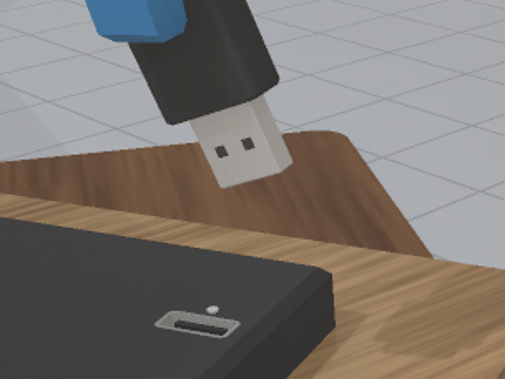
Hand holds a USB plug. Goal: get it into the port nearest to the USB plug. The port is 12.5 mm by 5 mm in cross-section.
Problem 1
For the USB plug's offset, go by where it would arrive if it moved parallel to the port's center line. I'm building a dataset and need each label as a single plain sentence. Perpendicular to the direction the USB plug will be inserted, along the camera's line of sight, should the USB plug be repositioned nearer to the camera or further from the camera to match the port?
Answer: It should be repositioned further from the camera.

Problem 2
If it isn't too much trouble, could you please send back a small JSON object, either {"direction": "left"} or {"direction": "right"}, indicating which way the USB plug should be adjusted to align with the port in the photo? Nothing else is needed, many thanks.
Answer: {"direction": "left"}

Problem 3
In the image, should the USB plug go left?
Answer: Yes

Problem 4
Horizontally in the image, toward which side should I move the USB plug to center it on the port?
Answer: The left.

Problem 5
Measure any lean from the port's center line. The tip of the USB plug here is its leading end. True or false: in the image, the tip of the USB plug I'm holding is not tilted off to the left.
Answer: True

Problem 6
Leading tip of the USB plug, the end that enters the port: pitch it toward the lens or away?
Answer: Away

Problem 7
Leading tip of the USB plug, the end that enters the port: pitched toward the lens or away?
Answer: Toward the lens

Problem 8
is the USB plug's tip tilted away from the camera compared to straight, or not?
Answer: no
